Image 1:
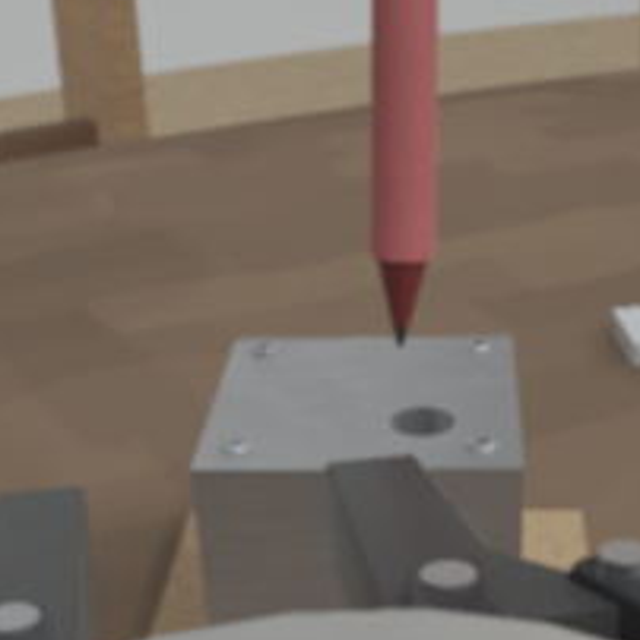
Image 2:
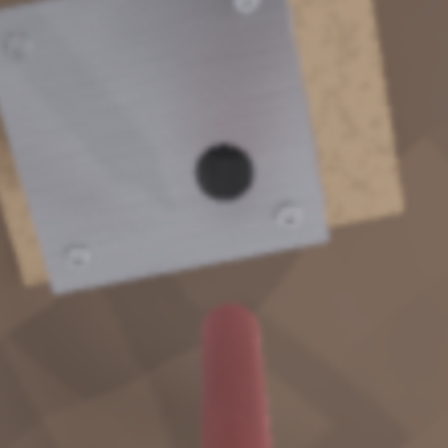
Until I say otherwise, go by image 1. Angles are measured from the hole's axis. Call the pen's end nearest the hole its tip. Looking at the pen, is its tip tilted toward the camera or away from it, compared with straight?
toward
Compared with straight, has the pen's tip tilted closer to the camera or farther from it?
Closer to the camera.
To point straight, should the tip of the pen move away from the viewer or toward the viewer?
away
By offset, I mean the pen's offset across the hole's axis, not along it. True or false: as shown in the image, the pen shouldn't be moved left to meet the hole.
True
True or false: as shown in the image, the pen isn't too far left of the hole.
False
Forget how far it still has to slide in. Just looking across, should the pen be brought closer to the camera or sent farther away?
farther away
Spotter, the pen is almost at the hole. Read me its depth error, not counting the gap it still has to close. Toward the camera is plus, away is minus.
+14 mm
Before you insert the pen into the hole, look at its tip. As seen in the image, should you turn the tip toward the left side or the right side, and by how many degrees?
The right side, 3 degrees
